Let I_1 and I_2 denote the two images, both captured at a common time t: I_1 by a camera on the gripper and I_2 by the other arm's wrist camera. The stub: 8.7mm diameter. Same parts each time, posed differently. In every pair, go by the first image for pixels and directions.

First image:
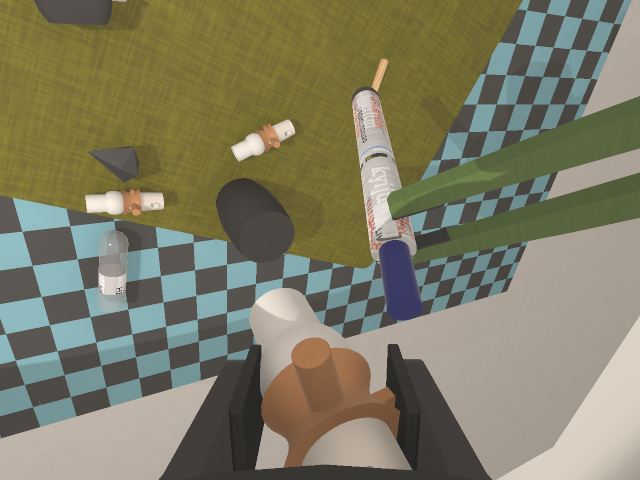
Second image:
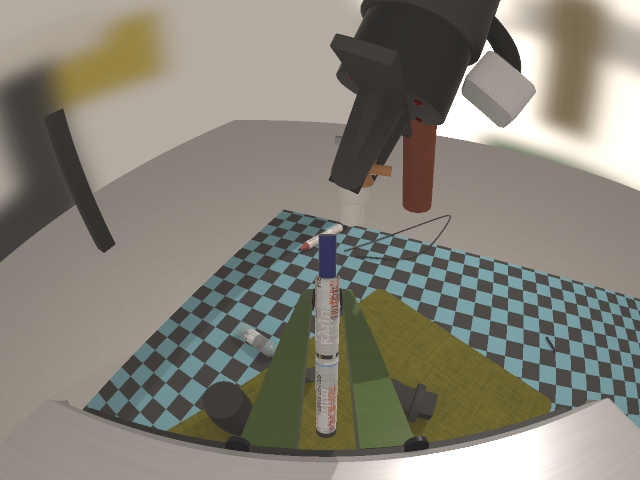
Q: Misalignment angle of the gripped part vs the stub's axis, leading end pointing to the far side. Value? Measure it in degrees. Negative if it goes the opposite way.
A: 10
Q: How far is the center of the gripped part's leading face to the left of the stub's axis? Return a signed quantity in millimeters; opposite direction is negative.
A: 30
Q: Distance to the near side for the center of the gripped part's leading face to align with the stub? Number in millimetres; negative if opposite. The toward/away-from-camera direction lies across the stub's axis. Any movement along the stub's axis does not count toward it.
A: -6
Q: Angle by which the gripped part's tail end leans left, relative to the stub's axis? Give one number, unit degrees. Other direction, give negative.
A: -22
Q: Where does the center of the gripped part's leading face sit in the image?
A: [278, 312]

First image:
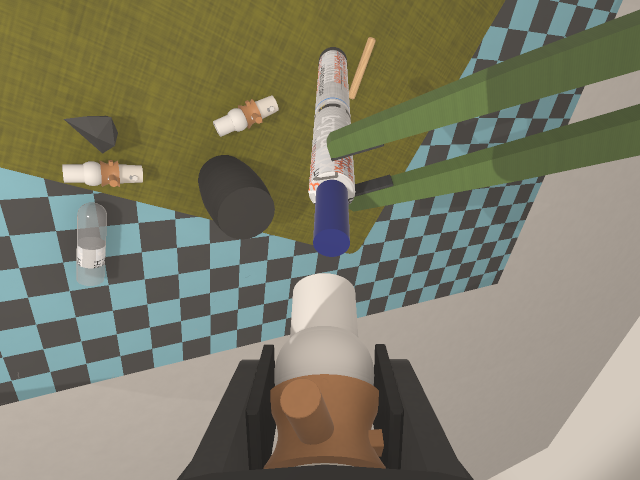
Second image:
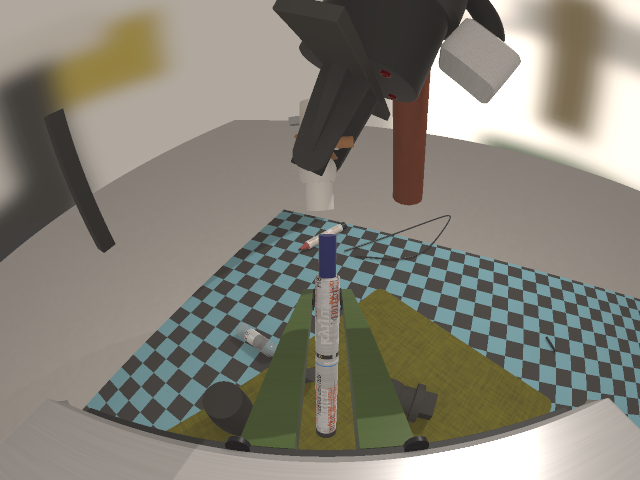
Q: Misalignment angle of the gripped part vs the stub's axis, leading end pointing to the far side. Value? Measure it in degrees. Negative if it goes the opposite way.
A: -4
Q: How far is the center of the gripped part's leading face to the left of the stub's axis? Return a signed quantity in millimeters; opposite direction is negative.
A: 2
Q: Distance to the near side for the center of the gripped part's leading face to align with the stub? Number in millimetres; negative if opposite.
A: 4
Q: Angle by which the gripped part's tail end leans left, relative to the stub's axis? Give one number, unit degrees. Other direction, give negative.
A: -1
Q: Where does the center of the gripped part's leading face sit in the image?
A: [324, 292]

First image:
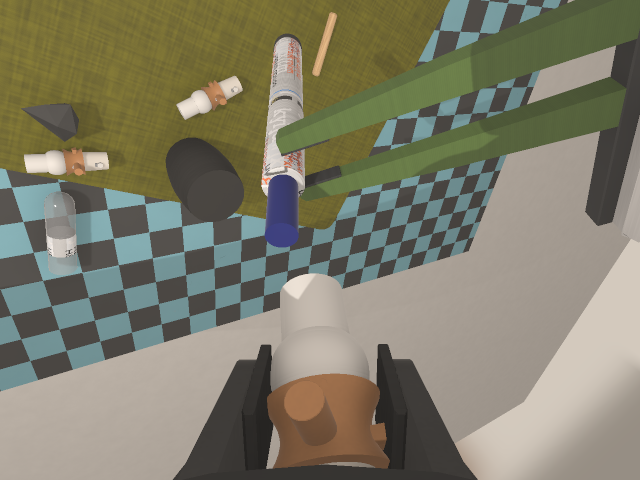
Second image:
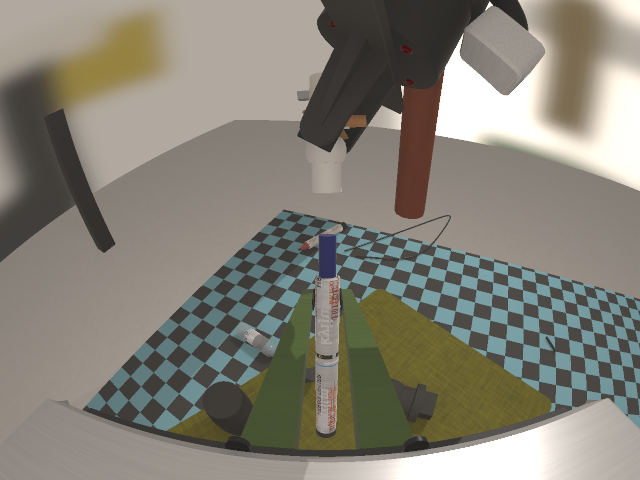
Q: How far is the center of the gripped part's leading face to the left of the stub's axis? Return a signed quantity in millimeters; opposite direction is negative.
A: -7
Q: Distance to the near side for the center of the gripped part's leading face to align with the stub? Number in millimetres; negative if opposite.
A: -2
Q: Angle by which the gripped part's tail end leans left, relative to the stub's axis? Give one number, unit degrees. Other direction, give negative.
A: -3
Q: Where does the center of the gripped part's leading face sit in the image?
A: [310, 293]

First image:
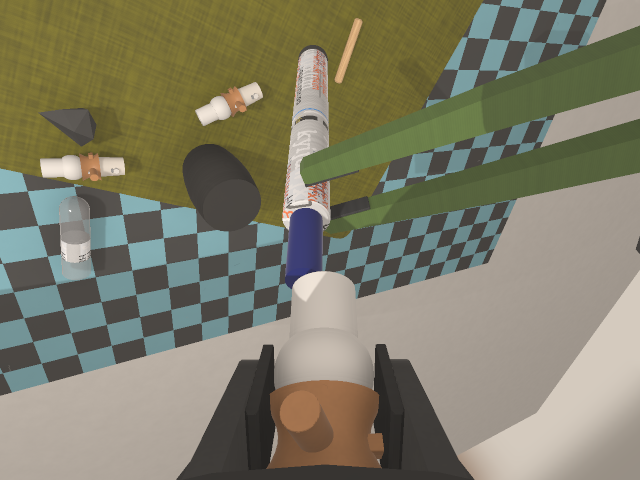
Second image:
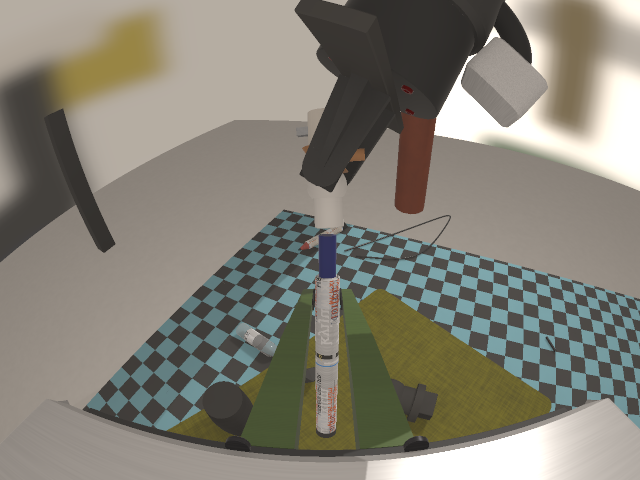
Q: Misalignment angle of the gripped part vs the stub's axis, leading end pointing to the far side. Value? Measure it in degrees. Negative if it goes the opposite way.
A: -4
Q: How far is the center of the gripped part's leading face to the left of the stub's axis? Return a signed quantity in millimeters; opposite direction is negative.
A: -5
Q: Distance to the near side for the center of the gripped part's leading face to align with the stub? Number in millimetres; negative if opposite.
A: -3
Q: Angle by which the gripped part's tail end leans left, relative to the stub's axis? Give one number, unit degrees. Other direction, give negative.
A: 0
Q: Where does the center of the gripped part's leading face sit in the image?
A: [323, 289]
